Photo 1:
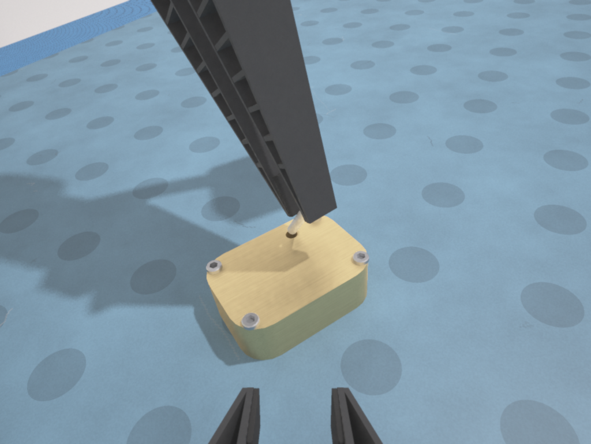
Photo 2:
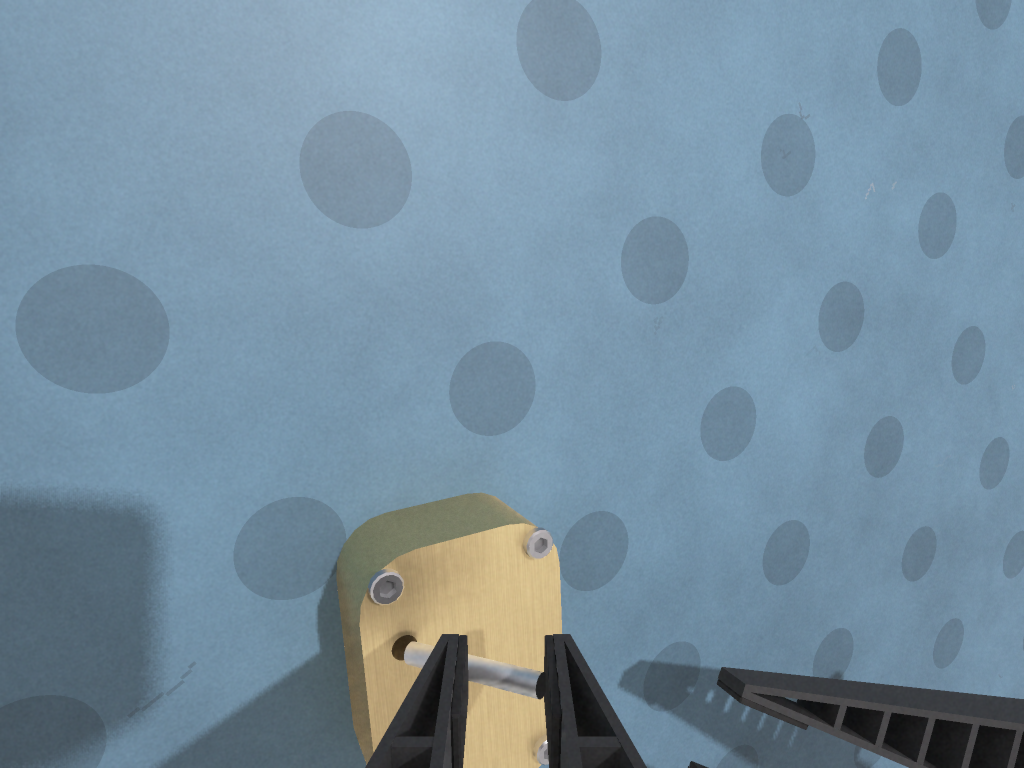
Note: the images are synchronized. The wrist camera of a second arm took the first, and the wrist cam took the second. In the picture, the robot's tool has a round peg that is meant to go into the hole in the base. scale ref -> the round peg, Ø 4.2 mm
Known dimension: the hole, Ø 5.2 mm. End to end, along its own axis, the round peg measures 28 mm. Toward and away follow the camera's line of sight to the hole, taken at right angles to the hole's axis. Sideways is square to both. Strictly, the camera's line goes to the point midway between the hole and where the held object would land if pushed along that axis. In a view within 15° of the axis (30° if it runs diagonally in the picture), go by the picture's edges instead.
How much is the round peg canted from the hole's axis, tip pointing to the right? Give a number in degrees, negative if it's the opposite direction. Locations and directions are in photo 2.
-32
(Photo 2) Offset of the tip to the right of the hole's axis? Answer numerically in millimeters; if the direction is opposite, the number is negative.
0.6
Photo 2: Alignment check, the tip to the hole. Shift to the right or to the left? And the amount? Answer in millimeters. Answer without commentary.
Left, 0.6 mm
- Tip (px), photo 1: [292, 229]
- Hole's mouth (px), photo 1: [291, 234]
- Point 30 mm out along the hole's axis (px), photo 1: [283, 178]
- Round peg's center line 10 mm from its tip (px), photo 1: [298, 220]
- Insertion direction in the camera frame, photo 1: [0.10, 0.75, 0.65]
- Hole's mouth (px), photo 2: [404, 647]
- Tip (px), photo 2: [411, 653]
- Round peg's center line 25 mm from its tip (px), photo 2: [524, 681]
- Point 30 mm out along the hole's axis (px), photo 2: [465, 752]
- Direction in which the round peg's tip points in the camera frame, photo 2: [-0.85, 0.04, 0.52]
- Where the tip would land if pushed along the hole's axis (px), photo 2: [406, 645]
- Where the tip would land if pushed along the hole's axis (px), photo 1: [292, 234]
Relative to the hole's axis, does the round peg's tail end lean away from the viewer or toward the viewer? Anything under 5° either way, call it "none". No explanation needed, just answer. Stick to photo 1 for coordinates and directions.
Toward
